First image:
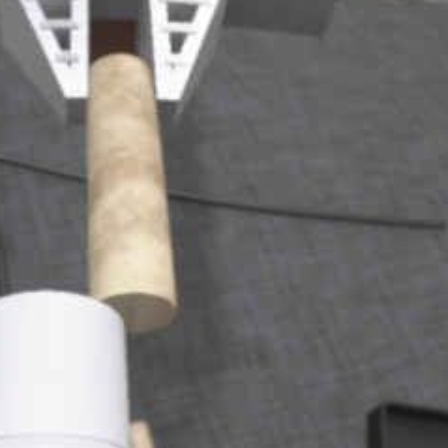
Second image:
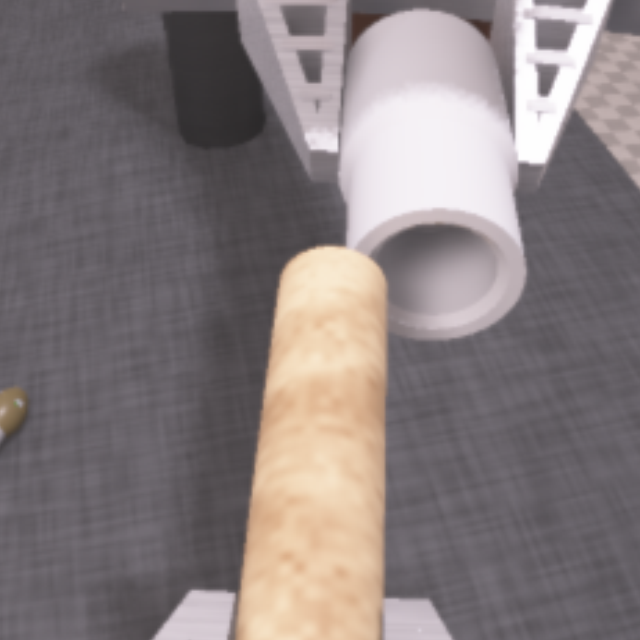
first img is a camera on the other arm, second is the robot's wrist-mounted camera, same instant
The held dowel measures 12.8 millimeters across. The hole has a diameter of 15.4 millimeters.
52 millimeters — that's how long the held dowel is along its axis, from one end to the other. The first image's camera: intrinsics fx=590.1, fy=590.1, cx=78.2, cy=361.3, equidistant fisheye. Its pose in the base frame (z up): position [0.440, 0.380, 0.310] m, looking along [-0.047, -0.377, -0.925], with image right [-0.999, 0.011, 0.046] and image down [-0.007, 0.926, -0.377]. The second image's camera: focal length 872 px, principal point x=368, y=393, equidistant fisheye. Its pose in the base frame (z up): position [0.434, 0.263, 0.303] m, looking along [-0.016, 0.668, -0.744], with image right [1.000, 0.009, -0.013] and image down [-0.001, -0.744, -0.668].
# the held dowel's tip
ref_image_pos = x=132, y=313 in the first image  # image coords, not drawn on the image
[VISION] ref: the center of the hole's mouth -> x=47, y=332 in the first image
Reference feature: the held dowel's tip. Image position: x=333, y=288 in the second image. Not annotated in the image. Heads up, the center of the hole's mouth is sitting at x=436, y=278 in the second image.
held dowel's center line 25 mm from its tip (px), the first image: x=125, y=181
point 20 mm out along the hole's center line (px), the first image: x=49, y=222
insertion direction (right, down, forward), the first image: [0.01, 0.91, -0.42]
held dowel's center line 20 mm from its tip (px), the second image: x=323, y=417
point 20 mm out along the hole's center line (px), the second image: x=443, y=407
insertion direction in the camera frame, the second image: [0.01, -0.78, 0.63]
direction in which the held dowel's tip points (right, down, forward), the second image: [0.02, -0.75, 0.66]
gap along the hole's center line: 3 mm
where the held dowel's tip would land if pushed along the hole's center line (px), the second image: x=334, y=273
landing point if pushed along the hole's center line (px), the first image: x=133, y=329
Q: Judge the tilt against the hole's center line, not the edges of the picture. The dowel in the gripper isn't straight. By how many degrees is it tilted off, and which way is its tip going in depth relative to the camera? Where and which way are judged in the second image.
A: 2°, tip away from the camera
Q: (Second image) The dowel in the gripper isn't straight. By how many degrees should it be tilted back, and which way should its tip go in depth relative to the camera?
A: 2°, tip toward the camera
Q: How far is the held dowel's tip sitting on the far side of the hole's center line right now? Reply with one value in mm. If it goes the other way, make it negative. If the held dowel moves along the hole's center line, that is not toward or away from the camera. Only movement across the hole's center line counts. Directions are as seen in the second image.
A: -1
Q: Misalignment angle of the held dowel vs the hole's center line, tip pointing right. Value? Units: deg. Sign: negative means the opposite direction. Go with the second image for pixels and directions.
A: 1
